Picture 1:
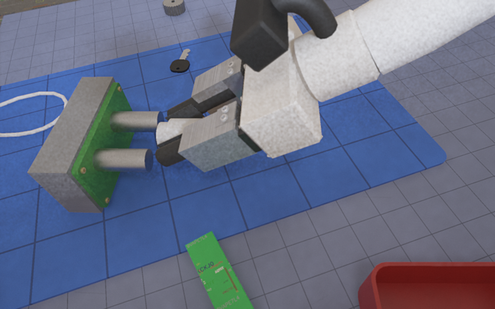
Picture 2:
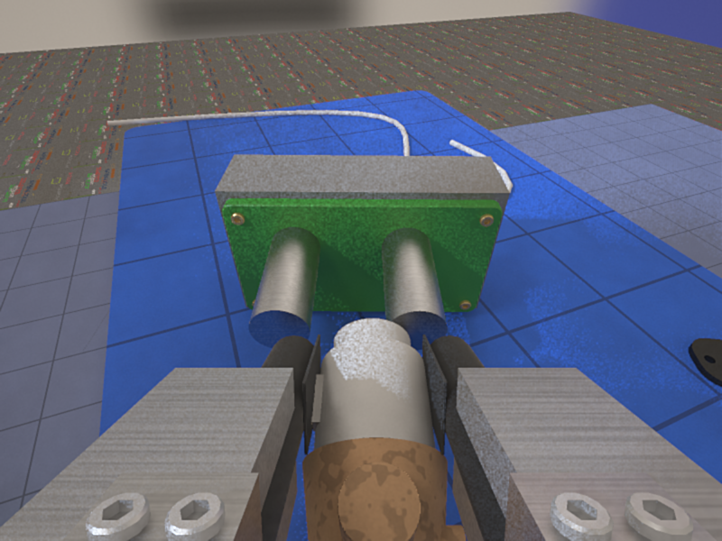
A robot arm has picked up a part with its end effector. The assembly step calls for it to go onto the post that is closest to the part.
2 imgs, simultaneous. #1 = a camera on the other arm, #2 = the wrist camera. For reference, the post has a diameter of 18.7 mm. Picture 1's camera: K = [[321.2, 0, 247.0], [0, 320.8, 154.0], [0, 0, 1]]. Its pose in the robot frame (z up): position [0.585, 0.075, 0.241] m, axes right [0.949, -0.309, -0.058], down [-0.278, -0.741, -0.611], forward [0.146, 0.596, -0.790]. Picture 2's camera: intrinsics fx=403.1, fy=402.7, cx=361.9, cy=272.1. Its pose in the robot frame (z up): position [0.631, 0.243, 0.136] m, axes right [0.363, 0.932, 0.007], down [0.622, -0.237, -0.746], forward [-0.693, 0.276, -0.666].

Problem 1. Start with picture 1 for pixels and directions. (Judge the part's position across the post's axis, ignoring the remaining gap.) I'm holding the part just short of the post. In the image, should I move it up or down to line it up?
up
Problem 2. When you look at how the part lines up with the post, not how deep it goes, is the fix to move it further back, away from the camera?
Yes
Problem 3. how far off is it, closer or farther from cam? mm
closer, 7.3 mm
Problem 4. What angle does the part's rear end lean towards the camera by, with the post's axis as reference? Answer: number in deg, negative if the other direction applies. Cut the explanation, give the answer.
0
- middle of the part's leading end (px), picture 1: (160, 135)
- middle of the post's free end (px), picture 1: (160, 121)
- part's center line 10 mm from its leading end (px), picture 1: (172, 135)
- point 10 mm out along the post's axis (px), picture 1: (171, 121)
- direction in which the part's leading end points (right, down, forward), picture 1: [-1.00, -0.01, 0.08]
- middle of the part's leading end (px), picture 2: (371, 343)
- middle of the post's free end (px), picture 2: (416, 331)
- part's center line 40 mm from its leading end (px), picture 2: (375, 479)
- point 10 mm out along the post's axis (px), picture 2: (420, 358)
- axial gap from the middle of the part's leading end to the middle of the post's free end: 2.5 mm
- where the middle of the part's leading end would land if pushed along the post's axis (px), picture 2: (371, 336)
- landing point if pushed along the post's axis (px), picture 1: (158, 135)
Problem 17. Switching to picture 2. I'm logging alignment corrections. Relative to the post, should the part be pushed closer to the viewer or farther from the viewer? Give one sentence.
It should be pushed closer to the viewer.
